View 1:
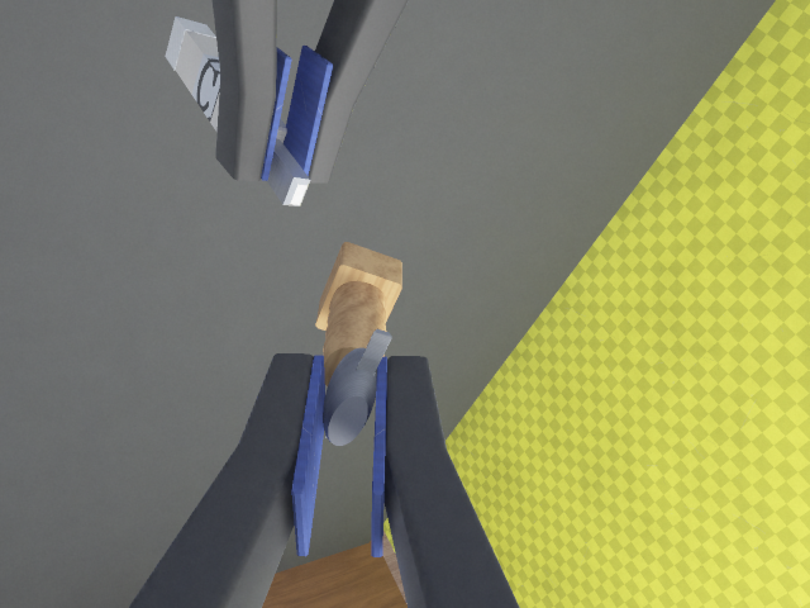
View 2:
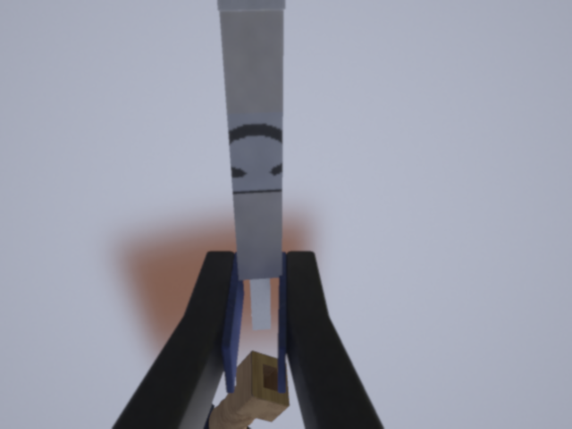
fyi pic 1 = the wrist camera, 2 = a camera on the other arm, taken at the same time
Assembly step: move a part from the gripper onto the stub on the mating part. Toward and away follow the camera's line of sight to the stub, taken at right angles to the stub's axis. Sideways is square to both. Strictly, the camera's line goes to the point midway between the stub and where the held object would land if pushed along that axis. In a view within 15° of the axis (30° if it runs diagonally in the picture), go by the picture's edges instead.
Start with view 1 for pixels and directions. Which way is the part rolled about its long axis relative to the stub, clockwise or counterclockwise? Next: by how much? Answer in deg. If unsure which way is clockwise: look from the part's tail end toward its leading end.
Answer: Counterclockwise, 2.1 degrees
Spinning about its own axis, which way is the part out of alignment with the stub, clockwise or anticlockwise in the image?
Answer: It's out anticlockwise.
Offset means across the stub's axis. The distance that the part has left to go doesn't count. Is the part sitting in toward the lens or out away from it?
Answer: out
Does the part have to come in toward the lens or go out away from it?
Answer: in
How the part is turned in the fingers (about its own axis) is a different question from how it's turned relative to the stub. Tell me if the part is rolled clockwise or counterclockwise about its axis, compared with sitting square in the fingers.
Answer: Clockwise
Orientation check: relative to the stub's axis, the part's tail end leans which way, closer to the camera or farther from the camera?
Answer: Closer
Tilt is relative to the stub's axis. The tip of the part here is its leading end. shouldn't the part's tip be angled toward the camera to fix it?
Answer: yes
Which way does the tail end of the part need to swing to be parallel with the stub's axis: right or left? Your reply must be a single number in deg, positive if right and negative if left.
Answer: 20.1
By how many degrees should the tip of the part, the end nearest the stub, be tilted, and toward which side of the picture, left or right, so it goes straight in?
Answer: 20.1° to the left
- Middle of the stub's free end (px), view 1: [298, 194]
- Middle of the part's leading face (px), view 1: [360, 281]
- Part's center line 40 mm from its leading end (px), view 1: [349, 403]
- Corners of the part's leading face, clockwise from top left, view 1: [343, 239], [403, 260], [375, 319], [319, 301]
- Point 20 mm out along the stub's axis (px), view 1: [334, 243]
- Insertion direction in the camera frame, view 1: [-0.49, -0.63, 0.60]
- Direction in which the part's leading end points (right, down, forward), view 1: [-0.01, -0.55, 0.84]
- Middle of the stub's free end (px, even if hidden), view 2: [260, 320]
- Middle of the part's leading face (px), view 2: [270, 377]
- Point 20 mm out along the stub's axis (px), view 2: [262, 364]
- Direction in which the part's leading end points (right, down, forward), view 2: [0.53, -0.68, -0.50]
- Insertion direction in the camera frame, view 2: [0.01, -0.78, -0.63]
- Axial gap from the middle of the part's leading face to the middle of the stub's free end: 30.7 mm
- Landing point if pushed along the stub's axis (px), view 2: [269, 313]
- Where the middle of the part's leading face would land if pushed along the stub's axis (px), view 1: [304, 204]
